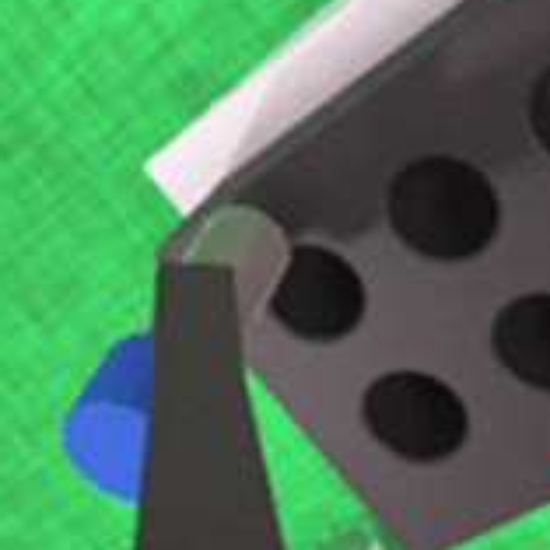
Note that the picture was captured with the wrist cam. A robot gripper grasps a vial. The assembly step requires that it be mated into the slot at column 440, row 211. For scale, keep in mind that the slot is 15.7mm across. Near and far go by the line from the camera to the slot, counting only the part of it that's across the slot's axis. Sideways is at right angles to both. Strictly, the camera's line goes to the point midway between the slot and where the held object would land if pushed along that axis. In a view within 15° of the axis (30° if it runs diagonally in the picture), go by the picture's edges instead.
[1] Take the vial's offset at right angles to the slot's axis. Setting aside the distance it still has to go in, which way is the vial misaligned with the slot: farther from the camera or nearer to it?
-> Farther
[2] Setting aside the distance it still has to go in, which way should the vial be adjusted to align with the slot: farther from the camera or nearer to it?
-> Nearer
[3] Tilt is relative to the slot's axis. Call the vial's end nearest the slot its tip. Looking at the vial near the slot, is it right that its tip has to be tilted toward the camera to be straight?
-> No
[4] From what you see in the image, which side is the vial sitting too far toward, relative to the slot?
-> The left
